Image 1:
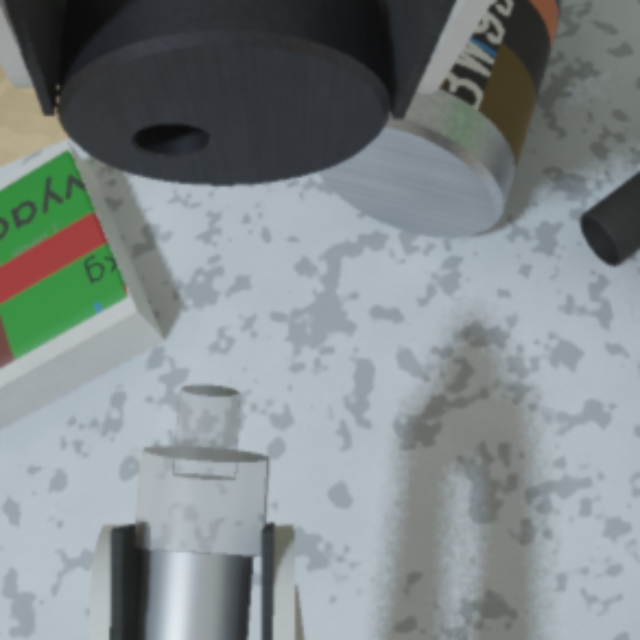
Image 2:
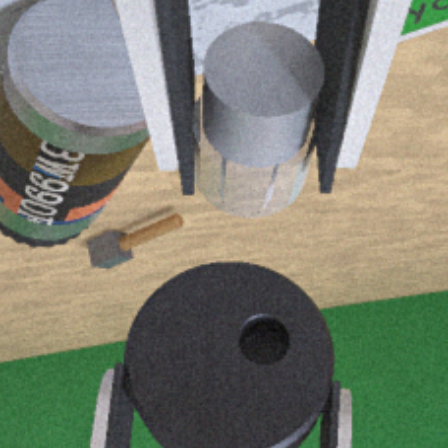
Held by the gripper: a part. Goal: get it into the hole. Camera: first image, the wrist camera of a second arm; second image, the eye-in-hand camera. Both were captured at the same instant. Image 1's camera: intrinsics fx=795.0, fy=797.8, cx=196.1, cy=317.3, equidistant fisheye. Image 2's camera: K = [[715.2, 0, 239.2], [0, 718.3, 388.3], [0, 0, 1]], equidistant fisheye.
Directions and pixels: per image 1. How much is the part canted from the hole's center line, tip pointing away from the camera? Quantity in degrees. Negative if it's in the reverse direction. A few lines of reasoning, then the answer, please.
Tip at (210, 390)
30 mm back along its center line: (194, 613)
If it were straight, that would be at (210, 612)
The difference has a component of 2.4 px toward the camera
At about 1.16 px/mm, that's 2.4 / 1.16 = 2.1 mm
Its rear end leans asin(2.1 / 30) = 4° that way, so its tip points away from the camera
So: +4
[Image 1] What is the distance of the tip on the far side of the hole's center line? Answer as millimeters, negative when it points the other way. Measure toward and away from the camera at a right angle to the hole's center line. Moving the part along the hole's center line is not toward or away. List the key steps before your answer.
Image 1: tip at (210, 390), hole at (171, 141)
Image 2: tip at (245, 191), hole at (264, 339)
Let g be the gap along the axis, d the offset away from image 1's camera, and s the offset to the right in image 1
s ≈ 5.1 mm
In image 1 it looks 33.2 mm out along the axis: 0.91 g + 0.42 d - 0.01 s = 33.2
In image 2 it looks 23.6 mm out along the axis: 0.33 g + 0.94 d + 0.01 s = 23.6
Solving: g = 29.8 mm, d = 14.6 mm
So: +14.6
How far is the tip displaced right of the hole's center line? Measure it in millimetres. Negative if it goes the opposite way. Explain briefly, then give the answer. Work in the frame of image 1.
Tip at (210, 390), hole at (171, 141)
Gap along the axis ≈ 30.0 mm
Pushed straight in, it lands at (209, 183)
Its miss has a component of 37.5 px right
Scale that way ≈ 7.34 px/mm
Offset = 37.5 / 7.34 = 5.1 mm
So: +5.1
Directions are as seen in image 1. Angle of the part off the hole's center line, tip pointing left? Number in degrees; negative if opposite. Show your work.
Tip at (210, 390)
30 mm back along its center line: (194, 613)
If it were straight, that would be at (210, 612)
The difference has a component of 16.2 px left
At about 7.56 px/mm, that's 16.2 / 7.56 = 2.1 mm
Its rear end leans asin(2.1 / 30) = 4° that way, so its tip points right
So: -4
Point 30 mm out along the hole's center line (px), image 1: (169, 376)
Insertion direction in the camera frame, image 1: [0.00, -0.98, 0.21]
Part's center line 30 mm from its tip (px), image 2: (261, 86)
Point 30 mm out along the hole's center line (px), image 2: (269, 274)
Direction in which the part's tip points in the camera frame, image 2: [-0.06, 0.19, 0.98]
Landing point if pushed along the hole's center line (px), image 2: (245, 268)
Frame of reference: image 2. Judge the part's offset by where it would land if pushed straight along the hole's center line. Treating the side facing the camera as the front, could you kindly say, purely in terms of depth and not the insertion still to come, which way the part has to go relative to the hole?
Toward the front
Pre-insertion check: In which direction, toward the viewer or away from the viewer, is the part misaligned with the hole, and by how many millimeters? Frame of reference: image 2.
Away from the viewer, 14.7 mm
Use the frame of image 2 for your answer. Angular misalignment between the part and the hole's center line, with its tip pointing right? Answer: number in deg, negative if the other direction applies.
-4
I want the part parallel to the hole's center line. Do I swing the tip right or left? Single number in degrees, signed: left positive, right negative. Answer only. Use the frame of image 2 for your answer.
-4
